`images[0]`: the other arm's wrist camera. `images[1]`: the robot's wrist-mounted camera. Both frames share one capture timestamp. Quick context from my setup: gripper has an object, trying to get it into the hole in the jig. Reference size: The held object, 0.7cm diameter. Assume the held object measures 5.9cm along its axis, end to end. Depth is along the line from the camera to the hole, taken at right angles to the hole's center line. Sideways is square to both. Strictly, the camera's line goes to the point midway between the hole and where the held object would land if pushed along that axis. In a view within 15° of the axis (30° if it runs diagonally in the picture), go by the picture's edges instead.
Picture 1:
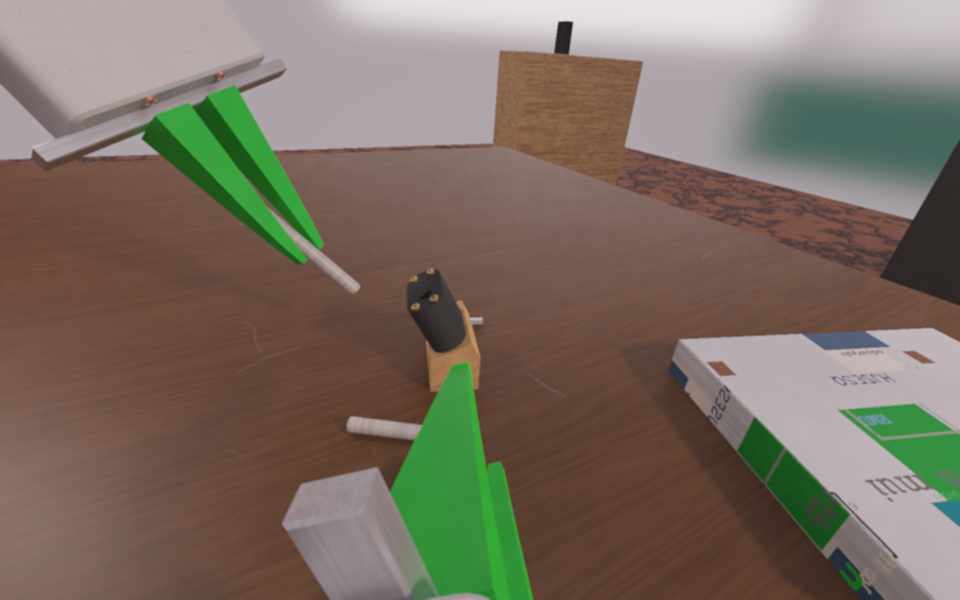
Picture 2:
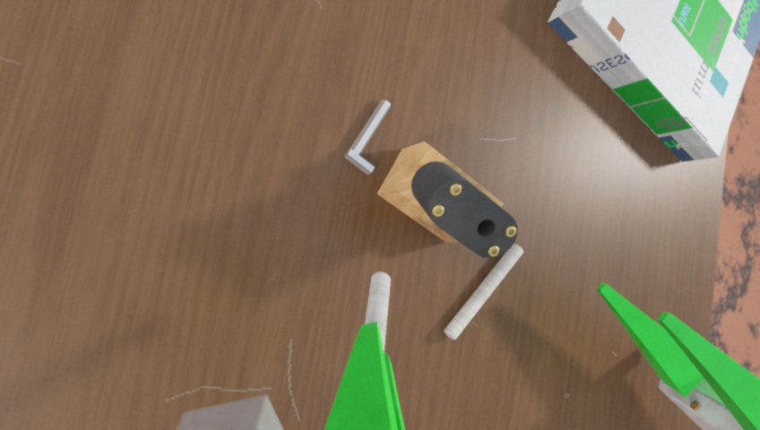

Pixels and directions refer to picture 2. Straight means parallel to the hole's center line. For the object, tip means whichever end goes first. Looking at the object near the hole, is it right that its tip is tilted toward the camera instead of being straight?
Yes
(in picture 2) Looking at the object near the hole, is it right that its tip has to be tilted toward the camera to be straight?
No
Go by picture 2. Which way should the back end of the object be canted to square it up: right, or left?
It should be canted right.
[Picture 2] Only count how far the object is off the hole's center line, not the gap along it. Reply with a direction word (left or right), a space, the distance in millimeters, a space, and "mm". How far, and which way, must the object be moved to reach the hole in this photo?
right 42.7 mm
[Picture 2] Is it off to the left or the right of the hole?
left
